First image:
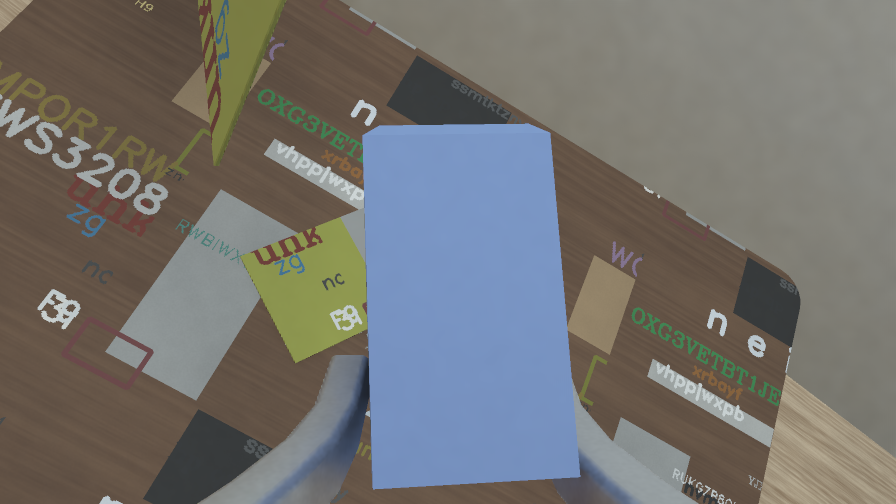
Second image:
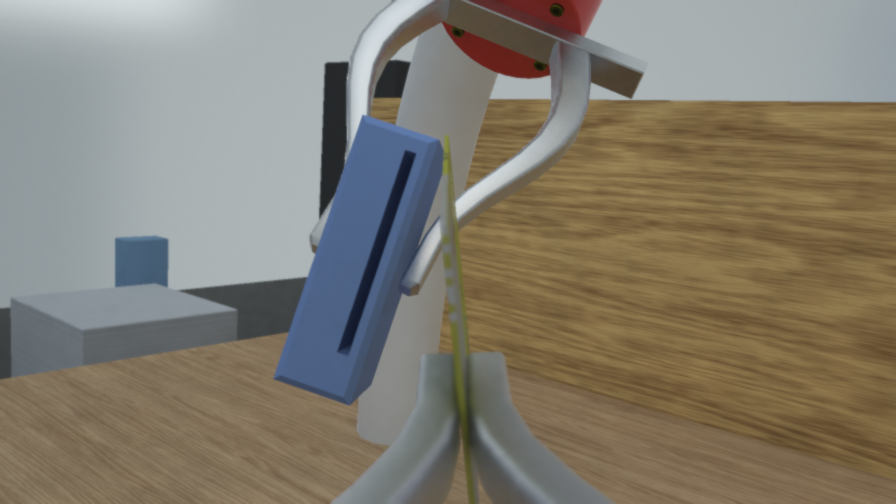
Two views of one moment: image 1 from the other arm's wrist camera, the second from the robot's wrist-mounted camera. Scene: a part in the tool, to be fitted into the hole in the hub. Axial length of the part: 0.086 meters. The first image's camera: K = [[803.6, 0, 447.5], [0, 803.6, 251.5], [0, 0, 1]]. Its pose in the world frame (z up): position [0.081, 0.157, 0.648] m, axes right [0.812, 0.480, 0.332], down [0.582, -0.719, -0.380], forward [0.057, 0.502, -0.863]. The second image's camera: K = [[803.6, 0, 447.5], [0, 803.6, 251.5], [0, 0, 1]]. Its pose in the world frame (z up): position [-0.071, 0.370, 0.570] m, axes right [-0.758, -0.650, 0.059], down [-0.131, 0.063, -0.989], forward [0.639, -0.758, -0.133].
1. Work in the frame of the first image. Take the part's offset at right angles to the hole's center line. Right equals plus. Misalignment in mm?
-21.2 mm

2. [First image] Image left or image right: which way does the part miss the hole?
Image left

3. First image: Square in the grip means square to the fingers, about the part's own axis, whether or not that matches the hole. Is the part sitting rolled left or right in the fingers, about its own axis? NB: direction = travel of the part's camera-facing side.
Right

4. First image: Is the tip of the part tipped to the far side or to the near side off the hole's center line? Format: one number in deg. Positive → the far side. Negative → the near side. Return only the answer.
-15

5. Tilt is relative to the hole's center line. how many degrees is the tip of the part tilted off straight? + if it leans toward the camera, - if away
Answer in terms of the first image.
+15°

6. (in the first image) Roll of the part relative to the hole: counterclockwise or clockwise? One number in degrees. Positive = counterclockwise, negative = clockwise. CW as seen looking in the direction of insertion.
24

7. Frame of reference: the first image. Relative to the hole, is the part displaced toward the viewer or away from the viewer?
Toward the viewer

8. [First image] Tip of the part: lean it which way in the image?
Left
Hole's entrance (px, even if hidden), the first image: (402, 204)
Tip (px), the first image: (258, 61)
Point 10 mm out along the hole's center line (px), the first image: (399, 144)
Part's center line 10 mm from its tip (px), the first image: (252, 13)
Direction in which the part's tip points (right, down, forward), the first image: [0.21, 0.86, -0.46]
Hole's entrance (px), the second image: (376, 252)
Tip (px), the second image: (458, 249)
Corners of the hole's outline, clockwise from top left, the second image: (405, 149), (416, 153), (348, 356), (336, 352)
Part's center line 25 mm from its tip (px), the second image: (459, 281)
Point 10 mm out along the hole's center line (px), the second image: (371, 252)
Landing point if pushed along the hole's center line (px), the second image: (461, 251)
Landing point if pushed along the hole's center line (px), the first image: (258, 192)

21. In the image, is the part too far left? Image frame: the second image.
No

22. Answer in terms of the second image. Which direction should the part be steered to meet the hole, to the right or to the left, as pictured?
It should be steered to the left.
